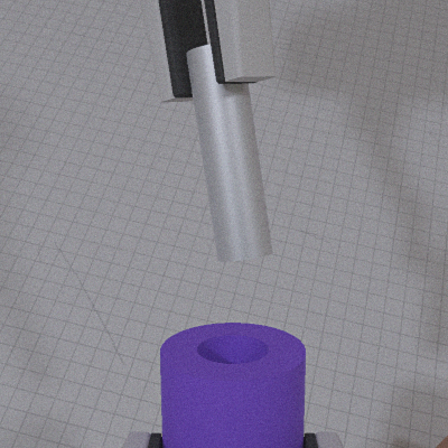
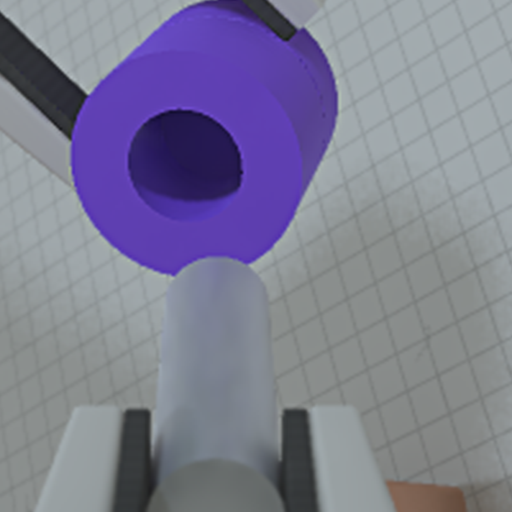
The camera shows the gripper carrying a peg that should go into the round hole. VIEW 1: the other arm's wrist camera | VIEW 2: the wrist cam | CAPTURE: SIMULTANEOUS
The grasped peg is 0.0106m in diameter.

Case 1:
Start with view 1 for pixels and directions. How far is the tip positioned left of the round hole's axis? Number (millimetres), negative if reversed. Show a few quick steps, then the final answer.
Tip at (245, 256), round hole at (232, 348)
Gap along the axis ≈ 13.9 mm
Pushed straight in, it lands at (245, 325)
Its miss has a component of 12.1 px right
Scale that way ≈ 5.35 px/mm
Offset = 12.1 / 5.35 = 2.3 mm
Final answer: -2.3

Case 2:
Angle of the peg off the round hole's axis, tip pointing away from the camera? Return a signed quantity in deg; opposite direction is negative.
-9

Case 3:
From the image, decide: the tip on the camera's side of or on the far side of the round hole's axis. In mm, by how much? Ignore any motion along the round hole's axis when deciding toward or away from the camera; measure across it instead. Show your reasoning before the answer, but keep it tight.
View 1: tip at (245, 256), round hole at (232, 348)
View 2: tip at (217, 306), round hole at (184, 166)
Let g be the gap along the axis, d the offset away from view 1's camera, and s the offset to the right in view 1
s ≈ 2.3 mm
In view 1 it looks 17.3 mm out along the axis: 0.92 g + 0.39 d = 17.3
In view 2 it looks 11.0 mm across the axis (right is positive): 0.99 d - 0.16 s = 11.0
Solving: g = 13.9 mm, d = 11.5 mm
Final answer: Far side, 11.5 mm

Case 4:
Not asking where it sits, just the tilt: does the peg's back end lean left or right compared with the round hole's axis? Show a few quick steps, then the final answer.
Tip at (245, 256)
30 mm back along its center line: (221, 98)
If it were straight, that would be at (246, 95)
The difference has a component of 24.5 px left
At about 5.46 px/mm, that's 24.5 / 5.46 = 4.5 mm
Its back end leans asin(4.5 / 30) = 9° that way, so its tip points right
Final answer: Left
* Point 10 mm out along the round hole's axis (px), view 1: (232, 295)
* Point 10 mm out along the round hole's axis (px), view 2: (161, 197)
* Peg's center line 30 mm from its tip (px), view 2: (216, 460)
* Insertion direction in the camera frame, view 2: [0.20, -0.21, 0.96]
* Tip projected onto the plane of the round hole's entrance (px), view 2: (245, 253)
